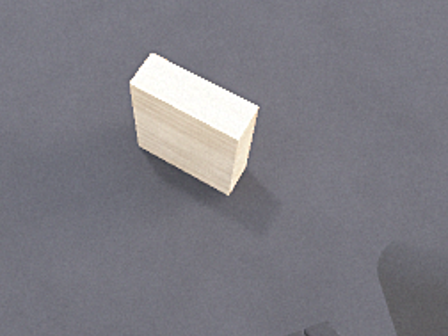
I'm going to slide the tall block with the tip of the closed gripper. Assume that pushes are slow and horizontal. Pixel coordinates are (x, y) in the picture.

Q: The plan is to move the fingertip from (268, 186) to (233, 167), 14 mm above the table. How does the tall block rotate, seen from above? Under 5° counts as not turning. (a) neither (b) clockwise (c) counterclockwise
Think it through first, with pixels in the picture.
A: In the picture, it goes mostly left.
The center of mass is at (192, 128). Projected to the push's height, it's at (191, 145).
The push's line passes through the center of mass.
Pushing left, through the center of mass, slides it with almost no turn.
Answer: a
